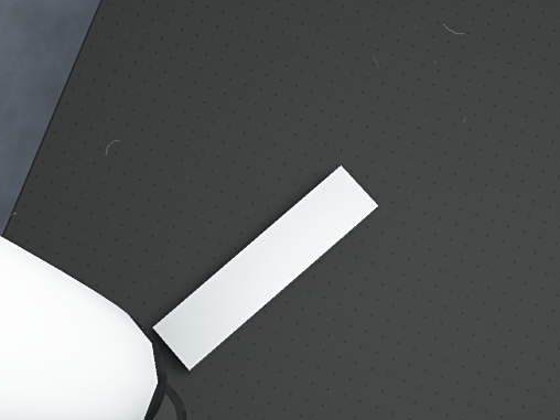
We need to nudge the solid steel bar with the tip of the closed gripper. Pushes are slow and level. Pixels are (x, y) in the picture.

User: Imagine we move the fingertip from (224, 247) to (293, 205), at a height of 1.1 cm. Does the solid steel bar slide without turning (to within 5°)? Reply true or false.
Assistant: true
